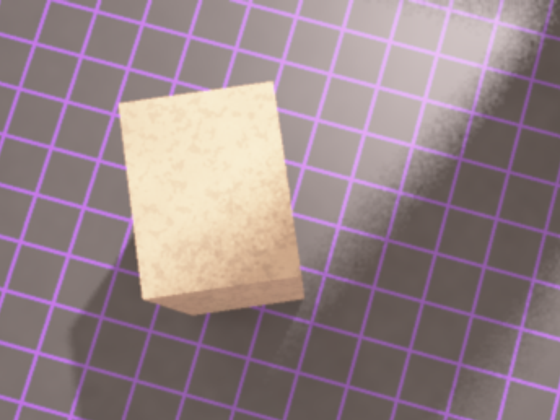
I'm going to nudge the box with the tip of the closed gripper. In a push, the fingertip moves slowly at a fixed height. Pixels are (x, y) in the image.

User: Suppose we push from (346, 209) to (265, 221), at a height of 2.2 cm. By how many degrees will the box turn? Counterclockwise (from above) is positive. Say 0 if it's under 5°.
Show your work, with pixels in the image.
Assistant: In the image, it goes mostly left.
The center of mass is at (226, 216). Projected to the push's height, it's at (232, 226).
The push's line passes through the center of mass.
Pushing left, through the center of mass, slides it with almost no turn.
Answer: 0
